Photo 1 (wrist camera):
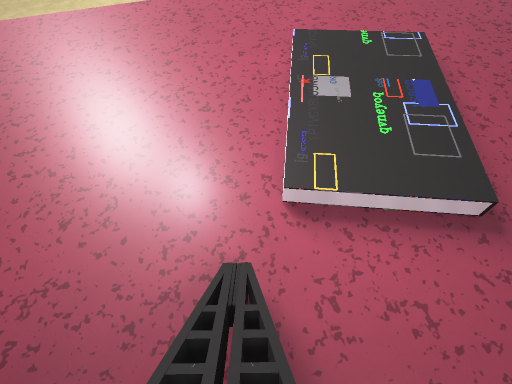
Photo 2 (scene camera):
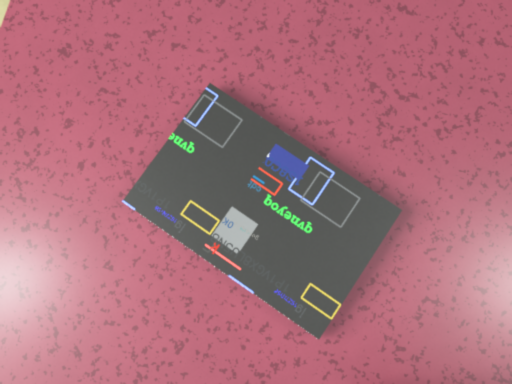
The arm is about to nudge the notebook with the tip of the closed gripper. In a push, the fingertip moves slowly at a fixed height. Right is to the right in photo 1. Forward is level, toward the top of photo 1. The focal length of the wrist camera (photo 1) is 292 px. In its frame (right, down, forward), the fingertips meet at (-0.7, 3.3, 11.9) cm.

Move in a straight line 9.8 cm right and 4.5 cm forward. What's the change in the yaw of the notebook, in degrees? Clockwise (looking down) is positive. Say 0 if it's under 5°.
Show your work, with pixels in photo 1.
The push goes from (237, 272) to (441, 180).
In photo 1, it goes mostly right.
The center of mass is at (366, 101).
The push's line passes below the center of mass.
Pushing right, below the center of mass, turns it counterclockwise.
Answer: -15
